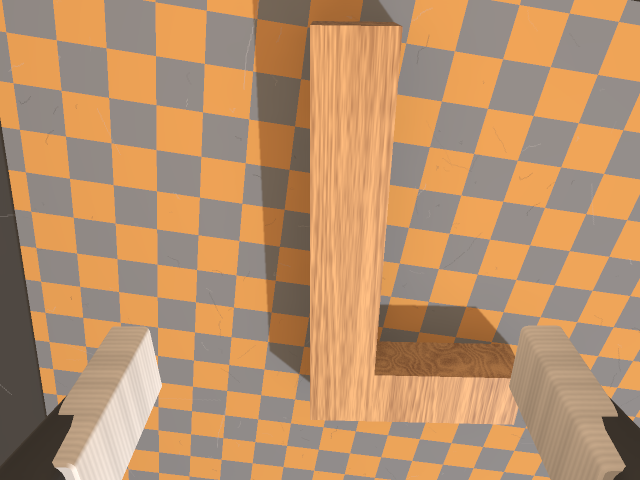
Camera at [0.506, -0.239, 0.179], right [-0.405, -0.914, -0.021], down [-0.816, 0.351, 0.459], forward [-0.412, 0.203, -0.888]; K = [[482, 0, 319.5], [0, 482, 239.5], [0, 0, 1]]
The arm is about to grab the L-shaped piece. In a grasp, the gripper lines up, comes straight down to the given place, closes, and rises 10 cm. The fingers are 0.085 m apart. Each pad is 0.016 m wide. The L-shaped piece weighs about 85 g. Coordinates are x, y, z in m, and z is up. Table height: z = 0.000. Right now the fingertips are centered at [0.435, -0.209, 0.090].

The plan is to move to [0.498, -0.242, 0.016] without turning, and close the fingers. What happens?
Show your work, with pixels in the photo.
Open fingertips: [211, 17] and [489, 12]
Their height above the table: 0.016 m
Way in: clear.
The fingers overlap it by 0.006 m from their tips.
Width at the pads: 0.027 m
Once gripped, the pads press on it head-on.
Weight: about 85 g
Center of mass: [375, 291], 0.101 m horizontally from the middle of where it's gripped
The pads can hold that.
Answer: It's held firmly, and lifts cleanly.

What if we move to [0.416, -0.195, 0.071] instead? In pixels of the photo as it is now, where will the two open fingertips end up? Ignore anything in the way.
[170, 373] and [458, 373]

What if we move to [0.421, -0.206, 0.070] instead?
[195, 348] and [490, 348]

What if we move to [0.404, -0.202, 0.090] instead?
[196, 447] and [515, 449]

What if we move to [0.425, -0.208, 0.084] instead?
[180, 370] and [510, 371]

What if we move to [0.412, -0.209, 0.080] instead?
[212, 391] and [521, 392]
